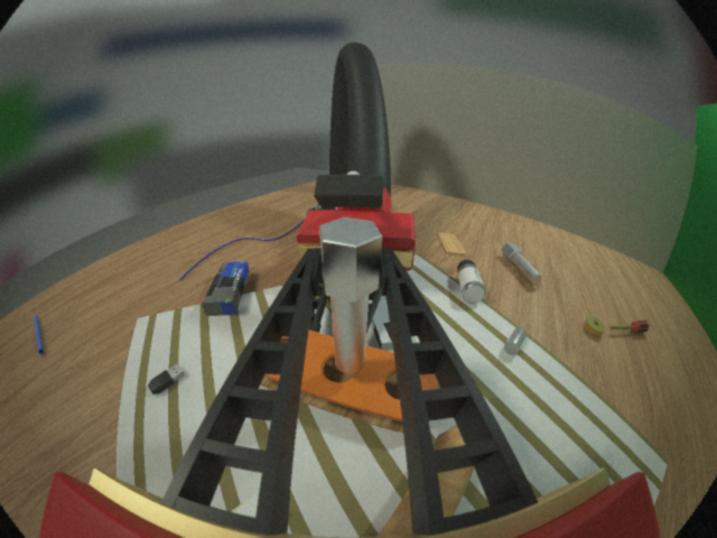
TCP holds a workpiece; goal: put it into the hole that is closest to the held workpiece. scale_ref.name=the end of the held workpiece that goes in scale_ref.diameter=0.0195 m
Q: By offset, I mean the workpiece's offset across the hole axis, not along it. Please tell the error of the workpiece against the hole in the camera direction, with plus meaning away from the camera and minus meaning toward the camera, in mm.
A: -4.3 mm
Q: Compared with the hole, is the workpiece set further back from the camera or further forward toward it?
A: Further forward
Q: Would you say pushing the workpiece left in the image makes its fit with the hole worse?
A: No
